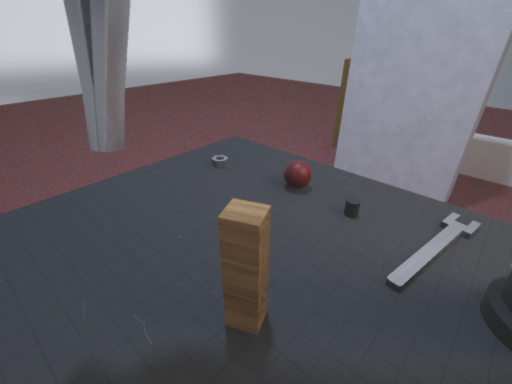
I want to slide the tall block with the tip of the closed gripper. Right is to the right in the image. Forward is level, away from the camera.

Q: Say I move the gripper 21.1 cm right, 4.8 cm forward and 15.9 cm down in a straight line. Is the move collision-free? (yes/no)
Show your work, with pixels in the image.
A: Path of the gripper's tip: (108, 149) to (398, 291)
Height above the table: 16.1 cm to 0.3 cm
After 8.5 cm, a finger hits the tall block at (243, 211).
Answer: no
